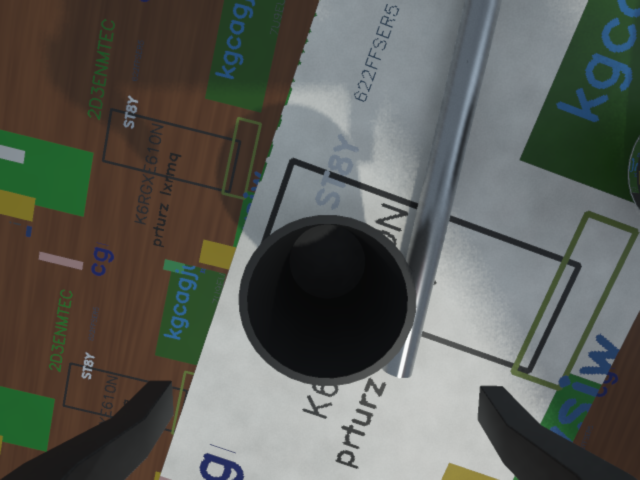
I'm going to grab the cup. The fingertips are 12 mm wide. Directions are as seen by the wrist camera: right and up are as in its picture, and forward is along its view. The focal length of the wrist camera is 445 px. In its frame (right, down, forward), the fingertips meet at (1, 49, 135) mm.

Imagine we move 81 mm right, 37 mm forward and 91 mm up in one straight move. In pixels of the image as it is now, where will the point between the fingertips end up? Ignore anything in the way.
(533, 132)

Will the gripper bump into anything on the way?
No
